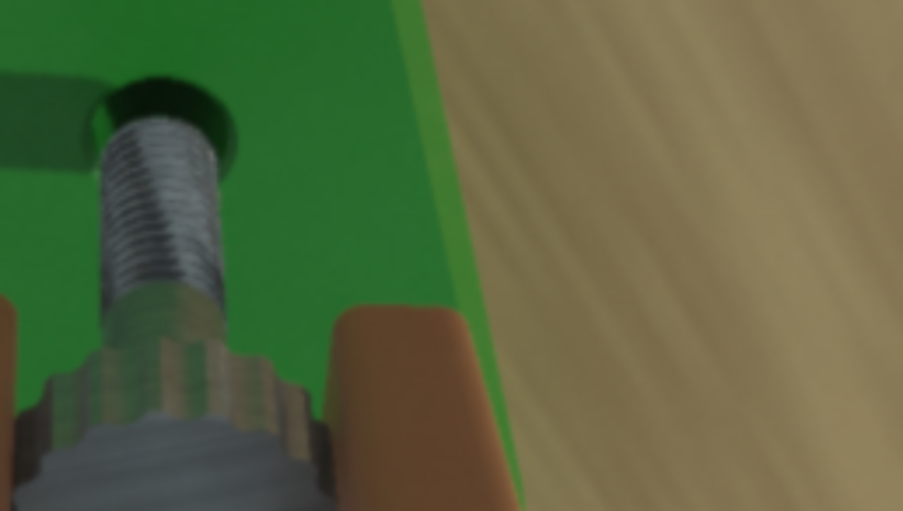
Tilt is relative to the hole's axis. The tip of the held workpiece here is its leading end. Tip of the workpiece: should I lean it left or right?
Right.
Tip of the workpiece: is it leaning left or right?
Left.
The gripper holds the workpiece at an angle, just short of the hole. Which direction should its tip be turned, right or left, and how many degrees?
Right, 4 degrees
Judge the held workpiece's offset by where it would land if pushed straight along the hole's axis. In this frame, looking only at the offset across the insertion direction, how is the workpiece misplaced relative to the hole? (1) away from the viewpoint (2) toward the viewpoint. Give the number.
2
